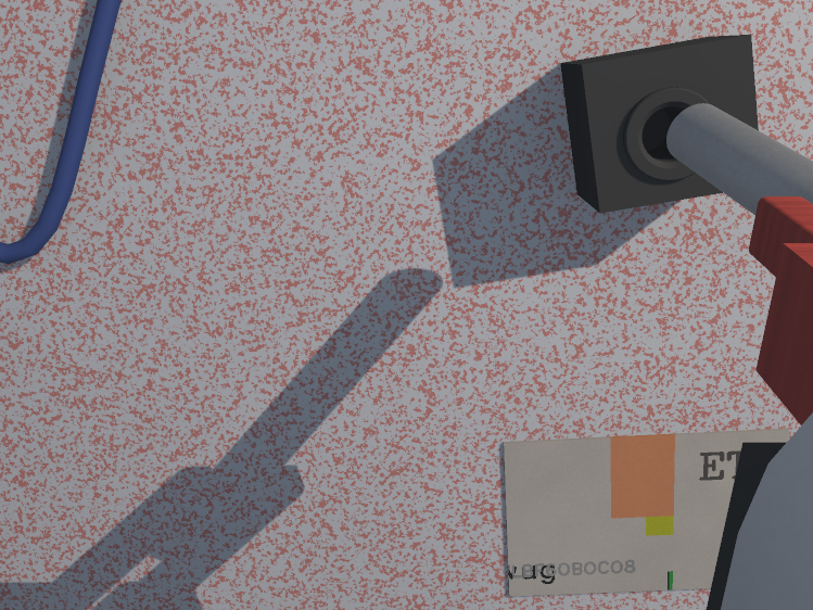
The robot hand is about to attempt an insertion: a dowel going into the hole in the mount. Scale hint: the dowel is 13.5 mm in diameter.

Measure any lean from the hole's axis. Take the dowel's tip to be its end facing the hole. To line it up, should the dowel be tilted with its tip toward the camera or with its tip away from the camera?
Tilt it 17° with its tip away from the camera.

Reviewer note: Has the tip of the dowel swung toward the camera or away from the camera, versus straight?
The tip has swung 17° toward the camera.

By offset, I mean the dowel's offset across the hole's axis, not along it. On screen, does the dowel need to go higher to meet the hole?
No

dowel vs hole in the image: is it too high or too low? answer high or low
high

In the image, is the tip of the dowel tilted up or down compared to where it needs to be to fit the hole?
up

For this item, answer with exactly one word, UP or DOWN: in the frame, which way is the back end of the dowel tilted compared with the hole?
DOWN

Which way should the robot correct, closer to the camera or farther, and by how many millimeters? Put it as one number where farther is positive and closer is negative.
+2.1 mm

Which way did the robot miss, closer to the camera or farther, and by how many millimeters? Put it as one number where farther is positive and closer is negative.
-2.1 mm

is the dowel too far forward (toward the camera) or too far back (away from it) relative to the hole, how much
too far forward, 2.1 mm
